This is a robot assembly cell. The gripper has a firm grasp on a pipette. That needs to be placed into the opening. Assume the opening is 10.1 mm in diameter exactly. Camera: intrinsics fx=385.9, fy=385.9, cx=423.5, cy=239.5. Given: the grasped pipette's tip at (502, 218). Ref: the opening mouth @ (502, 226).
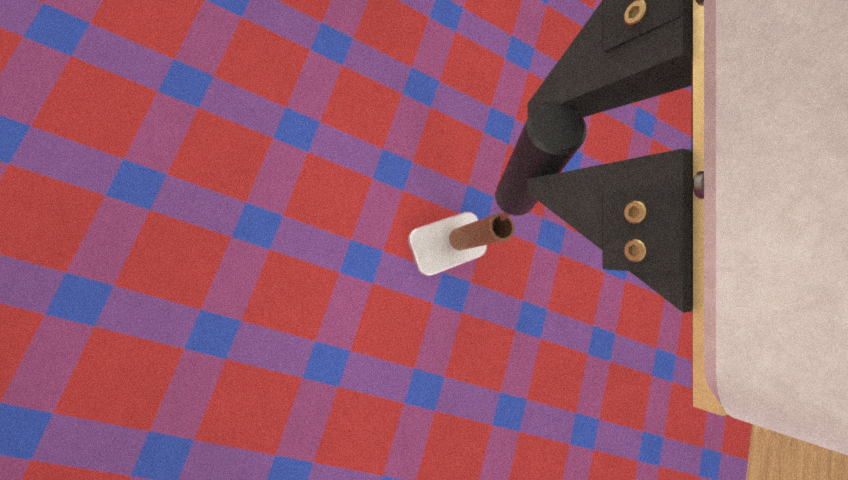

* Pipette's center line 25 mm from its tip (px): (514, 197)
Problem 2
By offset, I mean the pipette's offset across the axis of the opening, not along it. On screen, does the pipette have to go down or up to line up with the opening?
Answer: Down
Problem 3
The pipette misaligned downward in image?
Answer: No
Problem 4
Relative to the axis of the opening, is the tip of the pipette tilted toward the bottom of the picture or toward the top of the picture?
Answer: Down
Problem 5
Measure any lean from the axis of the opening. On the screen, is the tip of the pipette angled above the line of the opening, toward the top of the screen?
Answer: No
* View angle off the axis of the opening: 31.2°
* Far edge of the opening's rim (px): (511, 224)
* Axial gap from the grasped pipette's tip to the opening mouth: 2 mm
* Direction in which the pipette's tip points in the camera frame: [0.01, 0.27, 0.96]
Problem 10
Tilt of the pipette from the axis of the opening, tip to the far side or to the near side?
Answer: Far side
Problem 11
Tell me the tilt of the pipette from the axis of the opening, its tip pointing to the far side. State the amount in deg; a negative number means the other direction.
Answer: 15.4
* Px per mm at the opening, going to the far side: 1.9
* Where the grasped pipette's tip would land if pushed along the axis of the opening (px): (500, 219)
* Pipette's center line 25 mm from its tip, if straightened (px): (535, 207)
